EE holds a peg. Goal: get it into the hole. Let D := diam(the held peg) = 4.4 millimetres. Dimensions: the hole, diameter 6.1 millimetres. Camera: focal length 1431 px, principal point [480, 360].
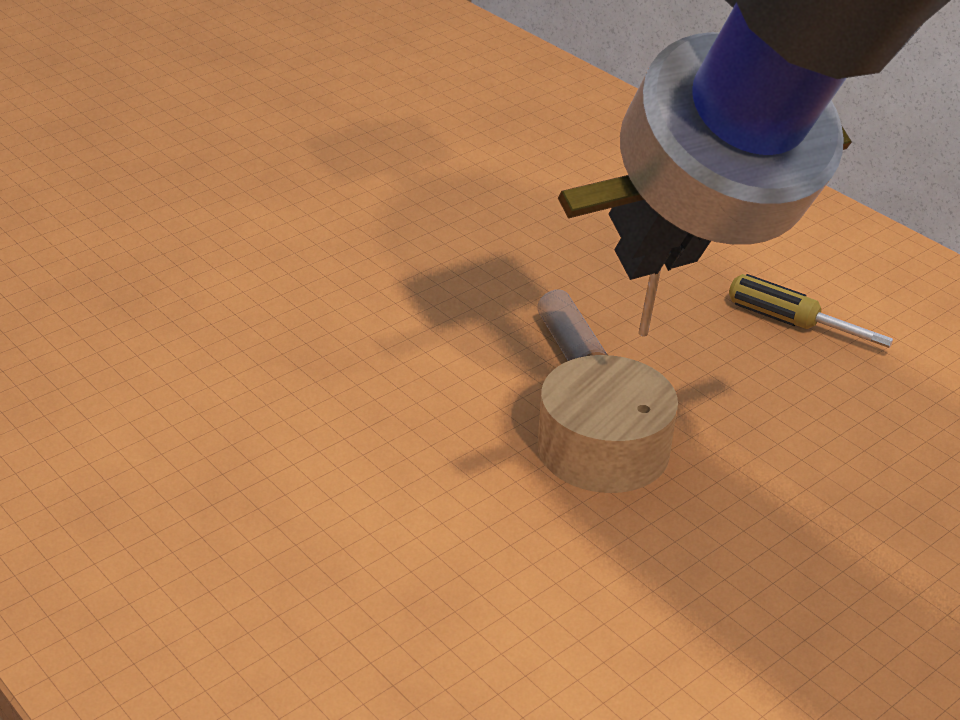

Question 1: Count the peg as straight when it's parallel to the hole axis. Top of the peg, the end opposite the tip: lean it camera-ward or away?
Camera-ward
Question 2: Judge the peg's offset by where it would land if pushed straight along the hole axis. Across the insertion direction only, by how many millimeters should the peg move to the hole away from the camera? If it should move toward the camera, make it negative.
-6.4 mm
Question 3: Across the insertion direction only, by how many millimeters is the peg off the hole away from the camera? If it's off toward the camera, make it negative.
+6.4 mm
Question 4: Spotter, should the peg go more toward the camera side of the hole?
Yes
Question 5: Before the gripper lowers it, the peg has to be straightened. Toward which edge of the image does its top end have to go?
Left
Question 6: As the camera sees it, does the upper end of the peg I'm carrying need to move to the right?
No
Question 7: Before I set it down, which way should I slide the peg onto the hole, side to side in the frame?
Right
